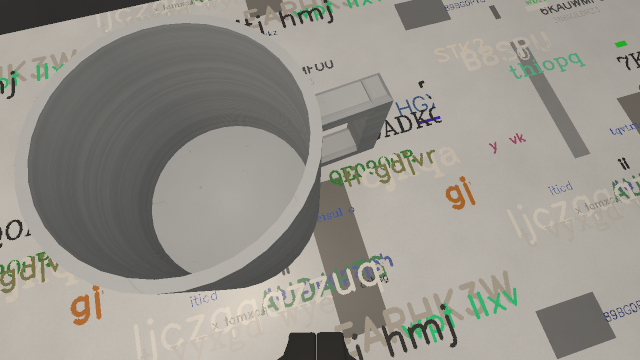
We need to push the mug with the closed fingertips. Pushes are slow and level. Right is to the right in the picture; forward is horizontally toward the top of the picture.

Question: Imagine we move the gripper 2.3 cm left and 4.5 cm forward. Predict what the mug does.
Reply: It slides along with almost no turn.

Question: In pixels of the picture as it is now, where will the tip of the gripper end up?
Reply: (266, 244)

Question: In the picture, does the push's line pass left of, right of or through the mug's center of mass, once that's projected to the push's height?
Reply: Through it

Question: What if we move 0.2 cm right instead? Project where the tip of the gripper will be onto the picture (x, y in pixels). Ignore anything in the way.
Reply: (321, 356)
